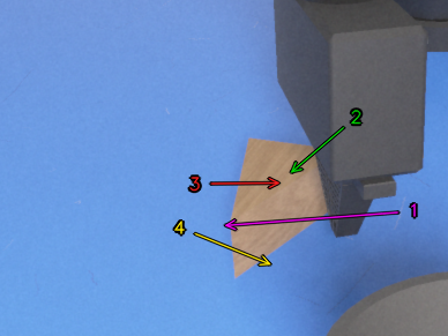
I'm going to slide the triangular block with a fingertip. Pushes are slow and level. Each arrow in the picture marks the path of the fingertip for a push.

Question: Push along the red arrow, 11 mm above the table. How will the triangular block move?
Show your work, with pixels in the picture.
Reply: The push goes from (211, 183) to (278, 183).
In the picture, it goes mostly right.
The center of mass is at (277, 193). Projected to the push's height, it's at (277, 198).
The push's line passes above the center of mass.
Pushing right, above the center of mass, turns it clockwise.
Answer: It slides, and turns clockwise by about 20° (seen from above).
